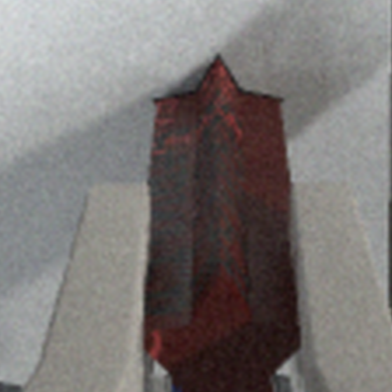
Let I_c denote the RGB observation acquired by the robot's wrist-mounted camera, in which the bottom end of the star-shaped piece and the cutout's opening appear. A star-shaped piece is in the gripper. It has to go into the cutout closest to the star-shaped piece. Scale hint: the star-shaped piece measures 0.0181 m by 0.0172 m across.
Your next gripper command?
It's lined up and straight, so guide it straight in.
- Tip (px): (218, 120)
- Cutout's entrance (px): (218, 119)
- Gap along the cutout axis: 0 mm
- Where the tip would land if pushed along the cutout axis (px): (218, 119)
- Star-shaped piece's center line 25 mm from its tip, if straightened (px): (219, 200)
